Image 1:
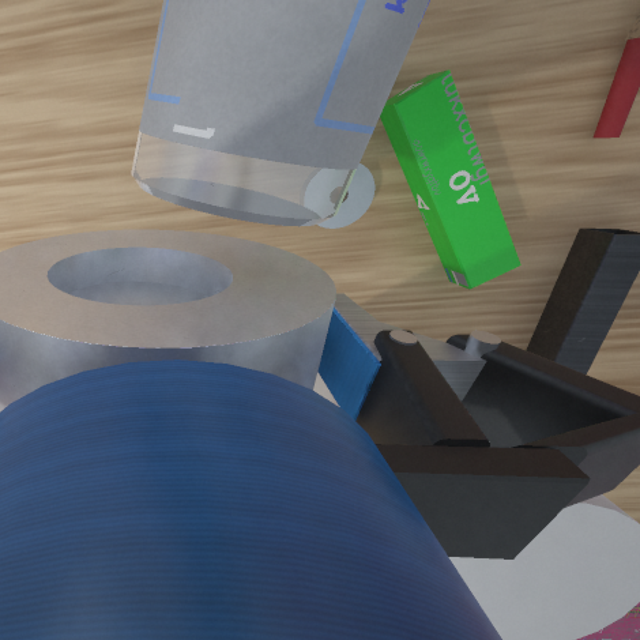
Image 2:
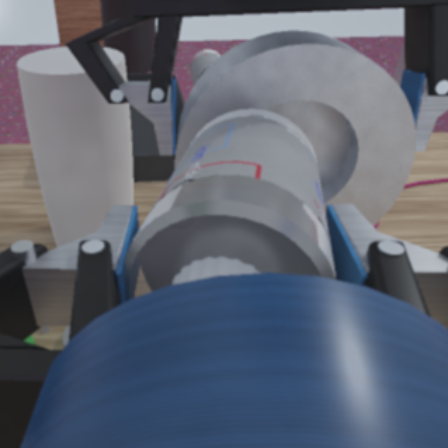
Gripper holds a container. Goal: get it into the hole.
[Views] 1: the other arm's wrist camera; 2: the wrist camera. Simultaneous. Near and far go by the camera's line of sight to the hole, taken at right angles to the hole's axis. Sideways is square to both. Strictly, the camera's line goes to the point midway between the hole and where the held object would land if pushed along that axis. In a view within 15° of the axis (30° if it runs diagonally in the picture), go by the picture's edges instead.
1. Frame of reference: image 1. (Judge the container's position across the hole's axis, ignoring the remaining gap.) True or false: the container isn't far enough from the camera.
True
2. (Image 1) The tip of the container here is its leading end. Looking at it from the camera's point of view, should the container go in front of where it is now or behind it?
behind
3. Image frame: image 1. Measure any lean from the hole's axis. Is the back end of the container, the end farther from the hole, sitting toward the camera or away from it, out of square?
Toward the camera
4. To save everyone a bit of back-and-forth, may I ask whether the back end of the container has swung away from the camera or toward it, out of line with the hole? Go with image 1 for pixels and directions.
Toward
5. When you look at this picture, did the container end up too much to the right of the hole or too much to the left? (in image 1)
right
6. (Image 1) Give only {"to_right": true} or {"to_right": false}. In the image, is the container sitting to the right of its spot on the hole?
{"to_right": true}
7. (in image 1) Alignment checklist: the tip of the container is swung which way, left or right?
left
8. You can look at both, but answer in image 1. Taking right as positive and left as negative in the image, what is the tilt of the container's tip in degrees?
-10°
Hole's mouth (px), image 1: x=137, y=270
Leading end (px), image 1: x=226, y=198
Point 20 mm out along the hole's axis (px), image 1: x=140, y=187
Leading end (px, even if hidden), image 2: x=248, y=172
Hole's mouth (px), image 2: x=294, y=160
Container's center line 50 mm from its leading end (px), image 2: x=233, y=248
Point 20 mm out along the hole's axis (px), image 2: x=305, y=185
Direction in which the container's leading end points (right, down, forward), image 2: [0.24, -0.47, 0.85]
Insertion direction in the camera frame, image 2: [0.07, -0.53, 0.84]
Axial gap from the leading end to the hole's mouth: 18.0 mm
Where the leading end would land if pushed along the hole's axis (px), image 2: x=244, y=151
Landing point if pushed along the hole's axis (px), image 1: x=217, y=275
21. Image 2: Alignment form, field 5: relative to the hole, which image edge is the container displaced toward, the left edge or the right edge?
Left edge
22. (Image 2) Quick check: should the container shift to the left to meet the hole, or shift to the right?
It should shift to the right.
